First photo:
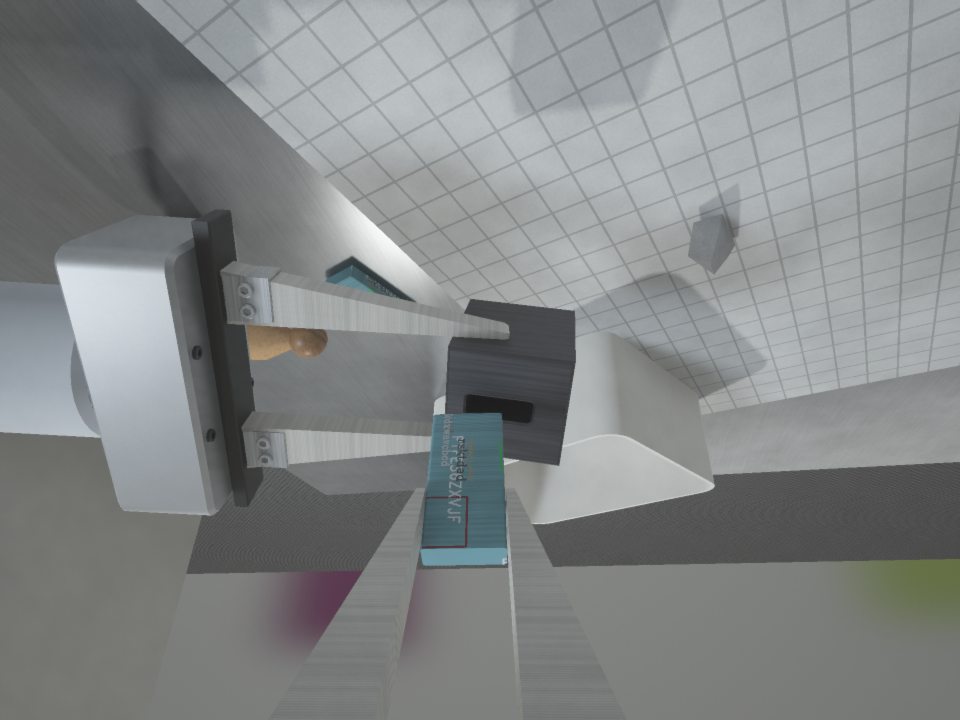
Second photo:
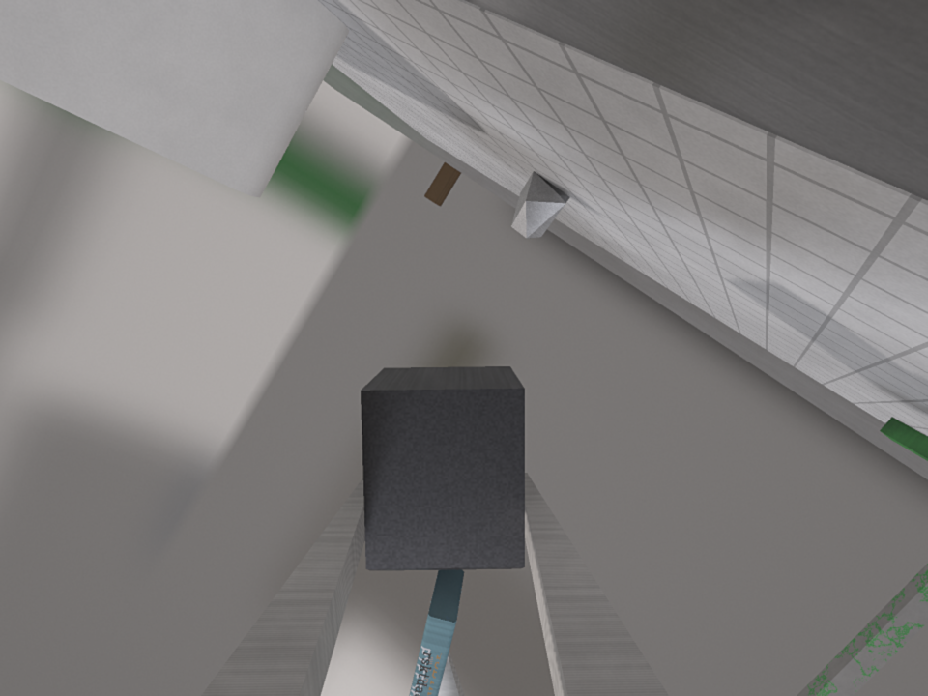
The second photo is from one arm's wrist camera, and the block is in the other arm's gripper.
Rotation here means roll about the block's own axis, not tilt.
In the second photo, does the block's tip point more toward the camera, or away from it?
toward
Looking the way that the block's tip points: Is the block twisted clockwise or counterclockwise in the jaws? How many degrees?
counterclockwise, 2°
